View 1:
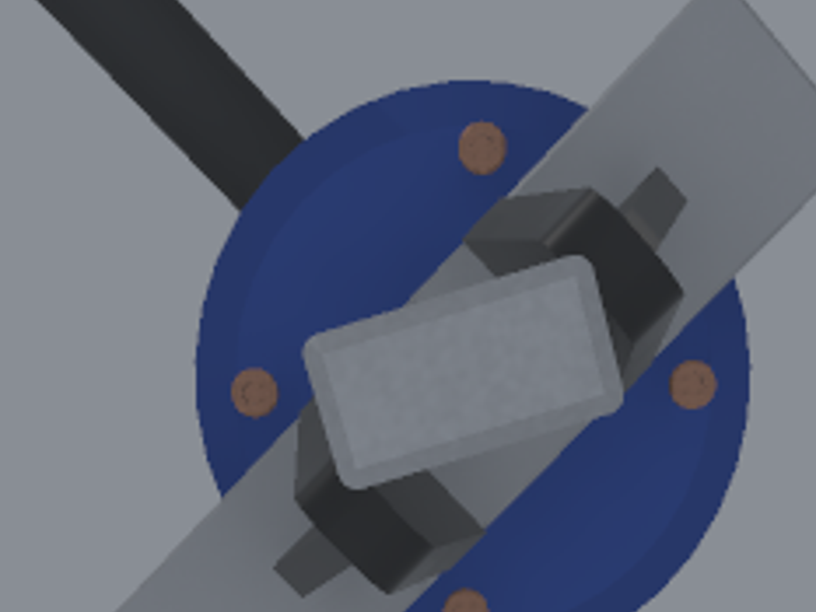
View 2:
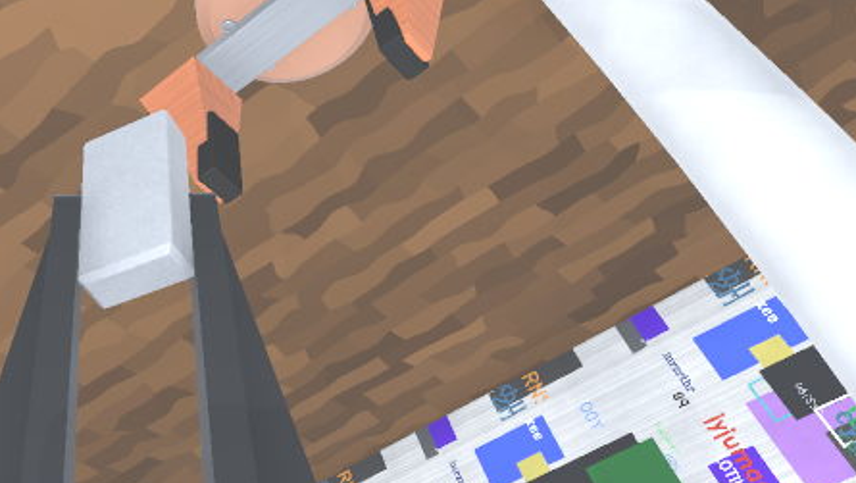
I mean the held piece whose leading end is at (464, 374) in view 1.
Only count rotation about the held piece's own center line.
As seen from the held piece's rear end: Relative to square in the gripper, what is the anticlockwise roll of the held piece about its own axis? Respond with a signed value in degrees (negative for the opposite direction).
28
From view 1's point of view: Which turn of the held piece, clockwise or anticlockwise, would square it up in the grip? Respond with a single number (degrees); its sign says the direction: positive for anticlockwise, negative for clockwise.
28
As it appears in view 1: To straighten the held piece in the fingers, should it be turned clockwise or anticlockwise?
anticlockwise
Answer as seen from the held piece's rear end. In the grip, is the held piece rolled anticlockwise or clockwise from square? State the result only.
anticlockwise
